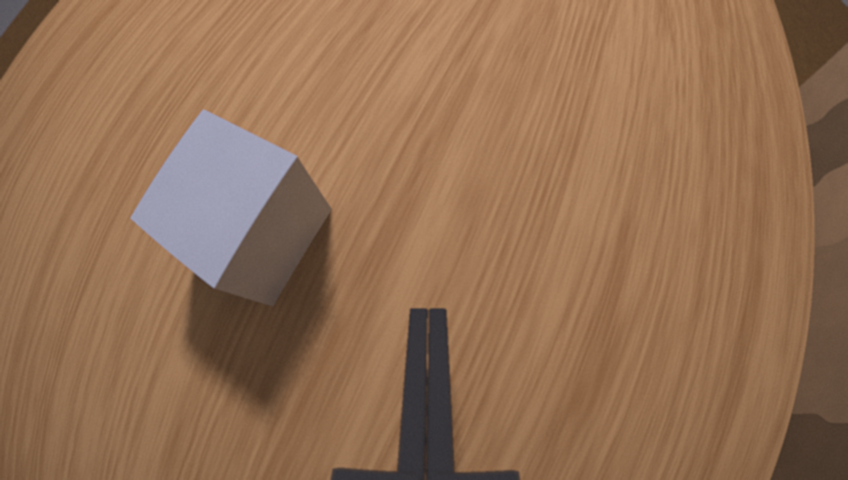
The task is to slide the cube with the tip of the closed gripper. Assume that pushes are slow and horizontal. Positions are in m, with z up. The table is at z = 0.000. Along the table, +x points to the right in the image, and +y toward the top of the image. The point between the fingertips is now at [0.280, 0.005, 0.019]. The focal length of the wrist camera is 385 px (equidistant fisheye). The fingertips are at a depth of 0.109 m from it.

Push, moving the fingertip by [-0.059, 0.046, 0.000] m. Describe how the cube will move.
It slides, and turns counterclockwise by about 30° (seen from above).

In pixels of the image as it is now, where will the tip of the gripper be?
[255, 183]

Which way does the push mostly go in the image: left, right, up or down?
left

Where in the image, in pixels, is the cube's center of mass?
[235, 212]

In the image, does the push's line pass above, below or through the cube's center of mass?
Above it
